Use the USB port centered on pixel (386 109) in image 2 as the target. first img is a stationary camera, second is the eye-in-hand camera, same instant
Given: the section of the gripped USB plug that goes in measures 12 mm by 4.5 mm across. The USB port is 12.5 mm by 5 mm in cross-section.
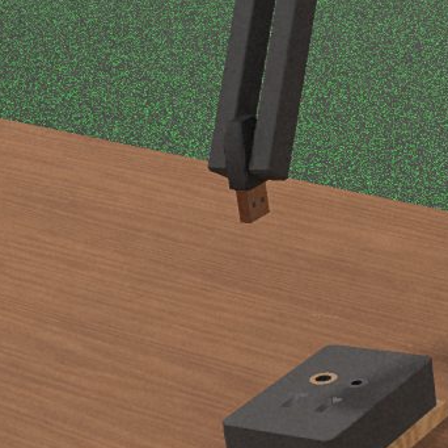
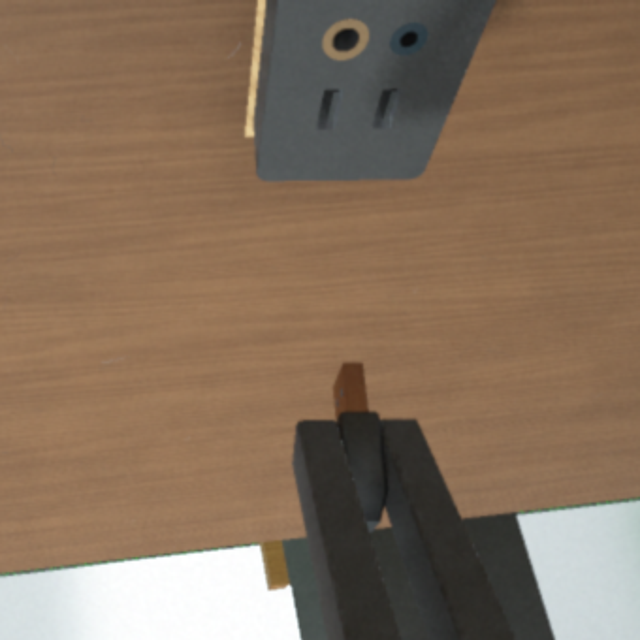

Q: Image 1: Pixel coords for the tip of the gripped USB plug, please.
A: [255, 217]

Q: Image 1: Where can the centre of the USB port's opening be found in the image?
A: [328, 404]

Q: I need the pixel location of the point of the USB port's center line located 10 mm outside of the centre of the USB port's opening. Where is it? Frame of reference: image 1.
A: [324, 379]

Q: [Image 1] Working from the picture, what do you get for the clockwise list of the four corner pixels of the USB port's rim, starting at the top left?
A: [312, 411], [331, 397], [343, 398], [324, 412]

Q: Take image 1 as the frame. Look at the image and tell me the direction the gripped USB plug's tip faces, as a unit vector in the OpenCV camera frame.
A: [0.15, 0.92, 0.35]

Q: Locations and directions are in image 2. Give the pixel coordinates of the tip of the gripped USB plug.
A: [347, 374]

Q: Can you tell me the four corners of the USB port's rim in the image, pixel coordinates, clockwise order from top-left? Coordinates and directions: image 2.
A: [382, 89], [403, 88], [390, 128], [370, 129]

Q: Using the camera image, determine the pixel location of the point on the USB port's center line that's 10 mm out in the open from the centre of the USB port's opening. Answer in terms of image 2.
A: [391, 140]

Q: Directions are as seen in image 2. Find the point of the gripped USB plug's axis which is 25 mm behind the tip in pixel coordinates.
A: [358, 480]

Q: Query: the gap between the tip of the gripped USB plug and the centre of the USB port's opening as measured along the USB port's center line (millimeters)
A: 71.4 mm

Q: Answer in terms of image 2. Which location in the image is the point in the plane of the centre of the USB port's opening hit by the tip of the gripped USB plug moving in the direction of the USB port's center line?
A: [320, 129]

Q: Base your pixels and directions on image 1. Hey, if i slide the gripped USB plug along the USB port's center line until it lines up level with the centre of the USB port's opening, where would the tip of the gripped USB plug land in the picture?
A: [282, 406]

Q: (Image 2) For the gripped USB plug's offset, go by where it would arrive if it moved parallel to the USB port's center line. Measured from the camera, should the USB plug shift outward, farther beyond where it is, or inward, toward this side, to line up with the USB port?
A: Inward

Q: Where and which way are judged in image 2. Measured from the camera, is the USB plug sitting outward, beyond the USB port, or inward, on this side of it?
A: Outward

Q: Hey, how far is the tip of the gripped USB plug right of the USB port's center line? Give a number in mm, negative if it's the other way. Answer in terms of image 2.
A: -16.7

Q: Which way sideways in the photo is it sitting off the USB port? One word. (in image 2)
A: left

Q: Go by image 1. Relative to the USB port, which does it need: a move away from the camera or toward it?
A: toward

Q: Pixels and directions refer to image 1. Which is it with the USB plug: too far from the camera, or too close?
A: Too far from the camera, 4.0 mm.
